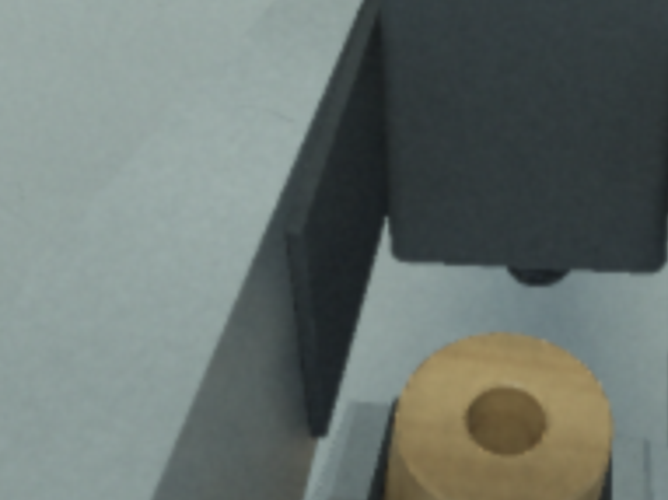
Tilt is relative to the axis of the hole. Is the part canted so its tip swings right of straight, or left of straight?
Right
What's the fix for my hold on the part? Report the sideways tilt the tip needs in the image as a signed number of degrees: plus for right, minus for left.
-8°
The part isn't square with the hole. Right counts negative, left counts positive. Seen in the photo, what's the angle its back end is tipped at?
8°
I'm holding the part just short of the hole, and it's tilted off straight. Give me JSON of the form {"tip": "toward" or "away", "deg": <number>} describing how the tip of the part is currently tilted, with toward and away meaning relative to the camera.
{"tip": "away", "deg": 3}
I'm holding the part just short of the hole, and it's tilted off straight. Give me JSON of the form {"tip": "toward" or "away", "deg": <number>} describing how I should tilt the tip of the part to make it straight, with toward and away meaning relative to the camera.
{"tip": "toward", "deg": 3}
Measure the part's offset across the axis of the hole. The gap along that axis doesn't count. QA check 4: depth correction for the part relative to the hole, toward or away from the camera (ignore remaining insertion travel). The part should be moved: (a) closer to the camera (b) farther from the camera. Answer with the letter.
a
